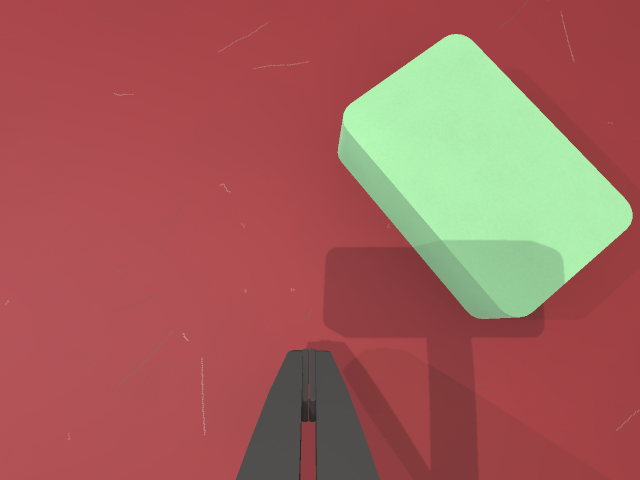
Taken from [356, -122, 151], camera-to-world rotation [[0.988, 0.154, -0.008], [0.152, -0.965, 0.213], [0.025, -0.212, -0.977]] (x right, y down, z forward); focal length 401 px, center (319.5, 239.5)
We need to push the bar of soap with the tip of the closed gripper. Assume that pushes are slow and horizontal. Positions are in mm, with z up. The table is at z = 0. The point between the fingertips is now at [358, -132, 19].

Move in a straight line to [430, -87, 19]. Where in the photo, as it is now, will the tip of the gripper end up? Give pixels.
[541, 257]

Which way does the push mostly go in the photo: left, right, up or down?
right

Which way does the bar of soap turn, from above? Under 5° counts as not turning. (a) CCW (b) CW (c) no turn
a

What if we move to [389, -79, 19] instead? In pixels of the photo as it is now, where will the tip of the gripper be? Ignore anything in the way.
[422, 216]

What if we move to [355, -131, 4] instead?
[301, 351]

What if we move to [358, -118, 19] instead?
[316, 314]
